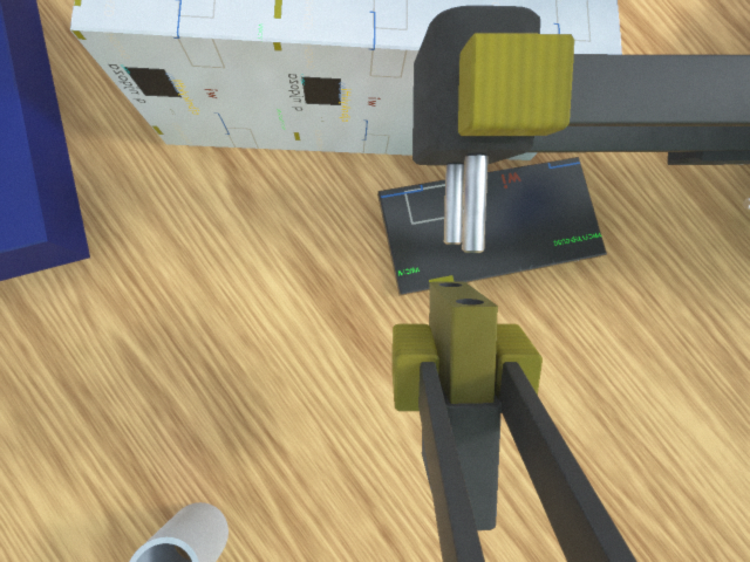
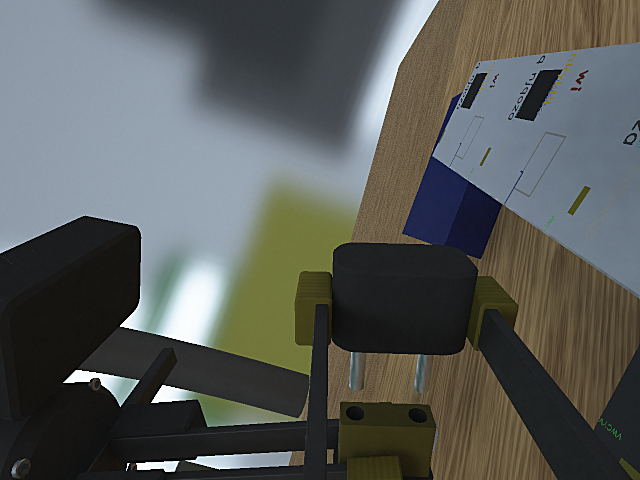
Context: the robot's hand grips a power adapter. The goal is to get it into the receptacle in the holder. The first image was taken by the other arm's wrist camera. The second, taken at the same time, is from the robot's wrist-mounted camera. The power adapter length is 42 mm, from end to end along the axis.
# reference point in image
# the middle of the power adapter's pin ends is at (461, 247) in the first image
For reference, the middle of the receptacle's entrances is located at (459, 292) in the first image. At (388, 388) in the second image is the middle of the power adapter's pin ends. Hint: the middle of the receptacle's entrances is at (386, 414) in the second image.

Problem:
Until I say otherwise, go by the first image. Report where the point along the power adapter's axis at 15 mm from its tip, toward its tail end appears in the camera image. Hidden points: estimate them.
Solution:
(464, 177)
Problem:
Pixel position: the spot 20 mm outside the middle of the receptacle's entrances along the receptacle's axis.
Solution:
(461, 202)
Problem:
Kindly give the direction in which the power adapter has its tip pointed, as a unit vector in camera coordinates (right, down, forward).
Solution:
[0.00, 0.99, 0.17]
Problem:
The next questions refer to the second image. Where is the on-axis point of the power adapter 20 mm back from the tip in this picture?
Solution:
(394, 330)
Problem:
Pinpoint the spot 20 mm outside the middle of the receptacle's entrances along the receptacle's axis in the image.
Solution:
(392, 359)
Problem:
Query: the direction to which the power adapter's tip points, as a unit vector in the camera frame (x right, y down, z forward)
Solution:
[-0.02, 0.94, 0.35]
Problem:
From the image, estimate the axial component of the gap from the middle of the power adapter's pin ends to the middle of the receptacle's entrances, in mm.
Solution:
10.2
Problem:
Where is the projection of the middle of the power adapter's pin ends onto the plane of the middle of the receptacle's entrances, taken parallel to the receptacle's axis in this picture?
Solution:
(386, 414)
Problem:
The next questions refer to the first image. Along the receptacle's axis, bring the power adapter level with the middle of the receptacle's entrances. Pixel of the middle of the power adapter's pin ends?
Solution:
(460, 292)
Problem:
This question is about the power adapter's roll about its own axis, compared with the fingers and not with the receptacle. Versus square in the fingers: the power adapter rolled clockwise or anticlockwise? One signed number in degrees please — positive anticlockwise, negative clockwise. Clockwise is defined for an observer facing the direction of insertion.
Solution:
0
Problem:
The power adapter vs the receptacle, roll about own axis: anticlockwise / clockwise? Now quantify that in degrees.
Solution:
0°
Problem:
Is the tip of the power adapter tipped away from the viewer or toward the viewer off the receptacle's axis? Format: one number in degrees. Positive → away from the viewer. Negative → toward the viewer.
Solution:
0
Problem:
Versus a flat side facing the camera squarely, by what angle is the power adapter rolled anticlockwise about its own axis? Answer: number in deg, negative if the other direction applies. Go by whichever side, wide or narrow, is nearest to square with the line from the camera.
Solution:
13
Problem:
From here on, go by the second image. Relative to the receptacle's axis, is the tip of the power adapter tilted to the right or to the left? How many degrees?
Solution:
0°
